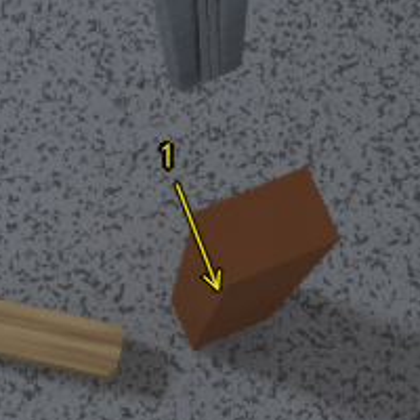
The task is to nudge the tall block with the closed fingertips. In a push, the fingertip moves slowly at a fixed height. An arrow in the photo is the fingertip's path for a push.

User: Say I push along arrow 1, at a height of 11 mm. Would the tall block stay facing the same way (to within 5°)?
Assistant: Yes
